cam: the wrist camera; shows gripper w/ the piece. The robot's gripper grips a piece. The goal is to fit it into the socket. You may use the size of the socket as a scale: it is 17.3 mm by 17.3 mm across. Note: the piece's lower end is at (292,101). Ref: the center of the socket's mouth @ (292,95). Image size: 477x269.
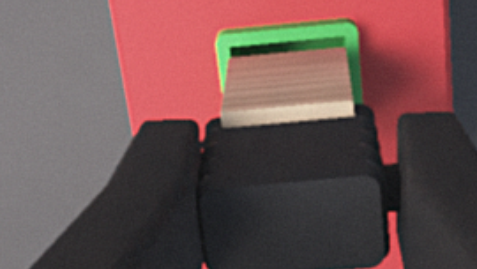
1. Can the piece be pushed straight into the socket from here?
Yes. It's lined up and straight, so slide it straight in.
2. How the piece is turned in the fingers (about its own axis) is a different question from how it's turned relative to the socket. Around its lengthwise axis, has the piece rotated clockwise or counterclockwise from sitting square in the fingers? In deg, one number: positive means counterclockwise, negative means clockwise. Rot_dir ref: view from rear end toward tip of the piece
4
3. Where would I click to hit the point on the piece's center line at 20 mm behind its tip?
(292,157)
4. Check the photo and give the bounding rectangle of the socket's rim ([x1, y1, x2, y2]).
[228, 35, 353, 151]
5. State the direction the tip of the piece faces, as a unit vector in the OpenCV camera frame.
[-0.01, -0.43, 0.90]
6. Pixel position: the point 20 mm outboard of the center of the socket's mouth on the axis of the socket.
(293,150)
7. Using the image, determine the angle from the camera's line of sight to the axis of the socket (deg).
22°
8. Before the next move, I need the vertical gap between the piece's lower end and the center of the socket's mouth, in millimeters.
2.4 mm
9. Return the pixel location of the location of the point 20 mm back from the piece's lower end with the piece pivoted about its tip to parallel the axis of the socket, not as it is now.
(293,158)
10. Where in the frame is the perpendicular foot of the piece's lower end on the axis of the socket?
(292,101)
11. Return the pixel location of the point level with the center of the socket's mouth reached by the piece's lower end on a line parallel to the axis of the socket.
(292,94)
